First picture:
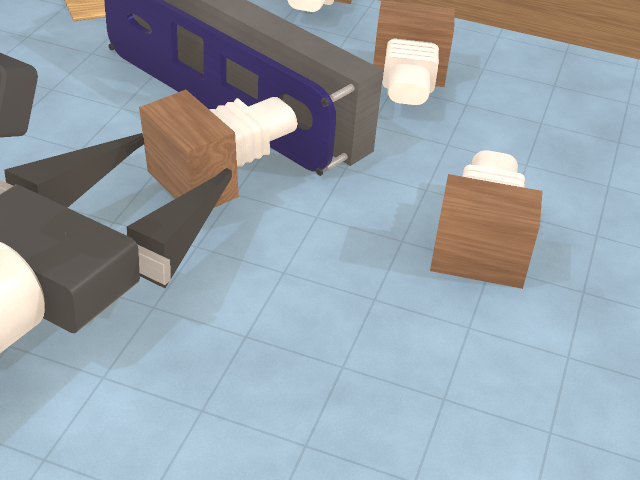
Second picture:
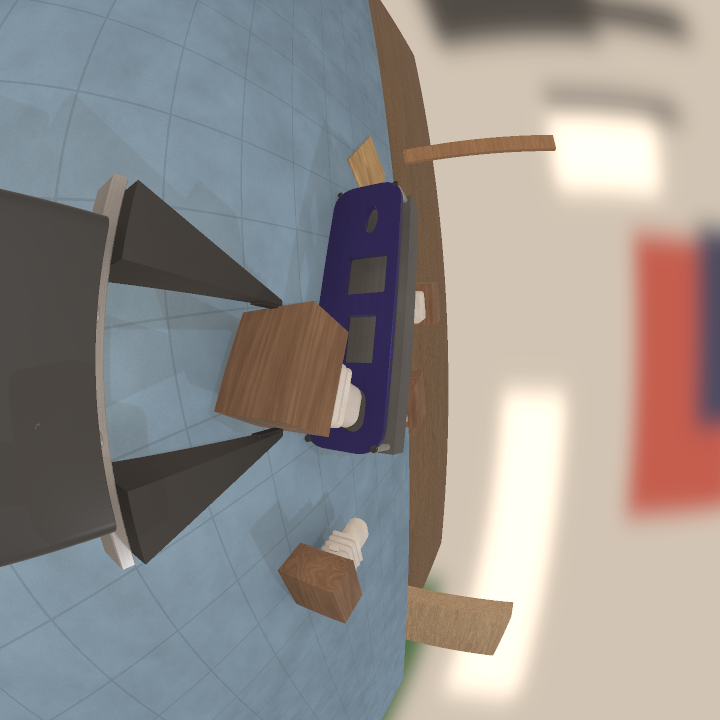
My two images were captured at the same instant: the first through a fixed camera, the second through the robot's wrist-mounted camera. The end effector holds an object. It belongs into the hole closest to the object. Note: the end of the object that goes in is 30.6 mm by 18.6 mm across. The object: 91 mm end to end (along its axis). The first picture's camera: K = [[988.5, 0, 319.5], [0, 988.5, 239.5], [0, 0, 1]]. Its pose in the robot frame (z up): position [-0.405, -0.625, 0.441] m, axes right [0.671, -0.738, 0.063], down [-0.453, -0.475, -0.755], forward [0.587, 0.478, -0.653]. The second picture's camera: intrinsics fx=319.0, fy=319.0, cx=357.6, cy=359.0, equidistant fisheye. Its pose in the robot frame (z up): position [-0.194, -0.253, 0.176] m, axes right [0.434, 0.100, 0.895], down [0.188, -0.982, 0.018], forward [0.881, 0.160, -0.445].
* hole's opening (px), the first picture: [294, 112]
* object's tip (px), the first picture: [284, 113]
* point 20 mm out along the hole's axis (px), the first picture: [274, 123]
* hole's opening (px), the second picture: [351, 409]
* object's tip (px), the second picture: [348, 406]
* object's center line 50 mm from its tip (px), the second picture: [308, 385]
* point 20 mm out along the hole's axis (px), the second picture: [338, 408]
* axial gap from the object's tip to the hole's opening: 8 mm
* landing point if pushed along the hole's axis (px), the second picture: [353, 407]
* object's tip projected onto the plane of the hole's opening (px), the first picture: [292, 109]
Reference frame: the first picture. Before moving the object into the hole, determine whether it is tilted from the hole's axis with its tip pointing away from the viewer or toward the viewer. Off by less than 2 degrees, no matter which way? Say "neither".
toward
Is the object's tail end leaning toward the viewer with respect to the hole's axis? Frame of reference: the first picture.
no
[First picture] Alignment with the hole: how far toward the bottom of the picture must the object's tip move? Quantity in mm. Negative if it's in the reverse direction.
2
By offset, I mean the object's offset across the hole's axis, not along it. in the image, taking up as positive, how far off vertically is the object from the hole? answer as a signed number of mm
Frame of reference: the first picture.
+2 mm
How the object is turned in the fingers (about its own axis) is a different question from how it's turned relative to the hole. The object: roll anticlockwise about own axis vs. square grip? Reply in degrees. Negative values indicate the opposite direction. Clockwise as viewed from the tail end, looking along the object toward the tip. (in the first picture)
1
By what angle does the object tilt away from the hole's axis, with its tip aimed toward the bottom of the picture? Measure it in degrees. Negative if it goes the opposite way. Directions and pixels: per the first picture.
6
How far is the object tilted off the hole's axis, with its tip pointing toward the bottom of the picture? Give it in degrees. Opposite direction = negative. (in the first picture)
6
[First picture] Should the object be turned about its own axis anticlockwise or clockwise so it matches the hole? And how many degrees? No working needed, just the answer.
clockwise, 1 degree
